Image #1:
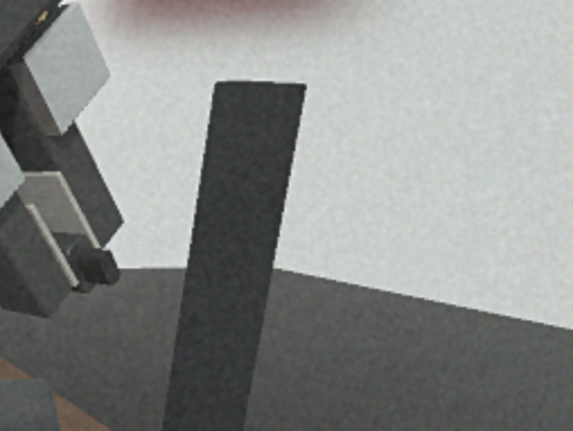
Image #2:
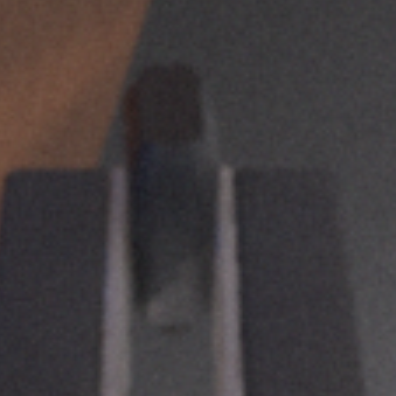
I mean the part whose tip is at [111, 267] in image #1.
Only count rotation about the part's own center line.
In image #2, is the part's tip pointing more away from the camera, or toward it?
away
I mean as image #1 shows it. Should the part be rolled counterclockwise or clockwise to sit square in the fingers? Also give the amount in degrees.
5 degrees counterclockwise
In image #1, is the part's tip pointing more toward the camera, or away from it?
toward
